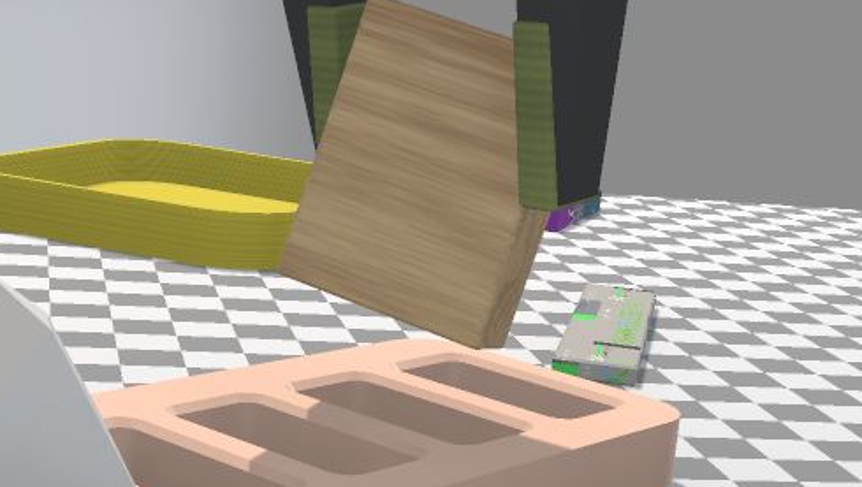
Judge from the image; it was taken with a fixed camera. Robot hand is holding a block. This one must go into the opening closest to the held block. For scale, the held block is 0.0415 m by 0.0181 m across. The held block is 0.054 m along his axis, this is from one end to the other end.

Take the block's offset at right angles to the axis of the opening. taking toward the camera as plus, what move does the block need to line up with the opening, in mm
-6.3 mm
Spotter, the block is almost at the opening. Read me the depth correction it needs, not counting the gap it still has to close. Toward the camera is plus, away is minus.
-6.3 mm
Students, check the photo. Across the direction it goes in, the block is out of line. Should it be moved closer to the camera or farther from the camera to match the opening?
Farther
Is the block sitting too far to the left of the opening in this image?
Yes
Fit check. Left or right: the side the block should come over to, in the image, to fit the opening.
Right
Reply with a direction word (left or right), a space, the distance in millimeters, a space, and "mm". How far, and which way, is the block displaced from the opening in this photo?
left 5.0 mm
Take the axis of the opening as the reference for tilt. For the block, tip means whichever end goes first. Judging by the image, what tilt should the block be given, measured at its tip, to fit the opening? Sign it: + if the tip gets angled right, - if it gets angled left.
14°
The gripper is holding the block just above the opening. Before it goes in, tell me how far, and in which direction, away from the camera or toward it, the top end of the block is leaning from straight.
6 degrees, away from the camera
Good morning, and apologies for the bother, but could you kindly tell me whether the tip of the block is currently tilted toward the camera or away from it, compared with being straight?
Toward
